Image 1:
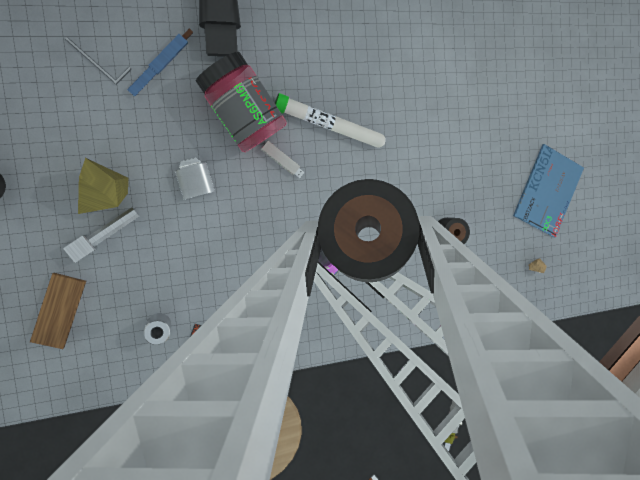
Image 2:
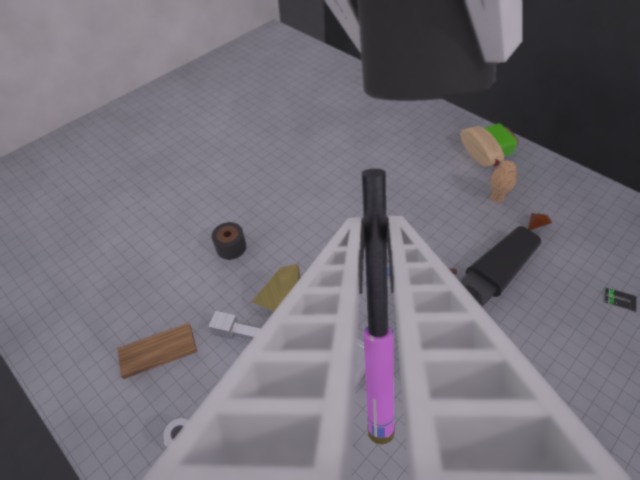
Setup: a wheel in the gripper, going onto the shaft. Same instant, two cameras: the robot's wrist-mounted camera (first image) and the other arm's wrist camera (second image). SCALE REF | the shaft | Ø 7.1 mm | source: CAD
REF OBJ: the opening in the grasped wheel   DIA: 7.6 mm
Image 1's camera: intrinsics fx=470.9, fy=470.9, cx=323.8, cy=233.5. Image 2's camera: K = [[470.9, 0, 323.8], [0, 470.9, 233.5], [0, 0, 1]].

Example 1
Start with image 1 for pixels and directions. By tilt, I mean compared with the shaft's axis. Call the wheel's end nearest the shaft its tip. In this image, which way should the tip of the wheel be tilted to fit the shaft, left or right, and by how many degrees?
Left, 2.2 degrees
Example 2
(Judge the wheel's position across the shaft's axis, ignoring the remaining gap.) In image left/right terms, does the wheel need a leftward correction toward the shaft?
Yes
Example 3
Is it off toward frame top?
No
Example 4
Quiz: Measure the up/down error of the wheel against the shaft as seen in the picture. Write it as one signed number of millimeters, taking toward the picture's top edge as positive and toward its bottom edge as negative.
-1.2 mm
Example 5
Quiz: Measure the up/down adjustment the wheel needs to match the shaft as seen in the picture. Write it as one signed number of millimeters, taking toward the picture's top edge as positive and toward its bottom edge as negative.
+1.2 mm
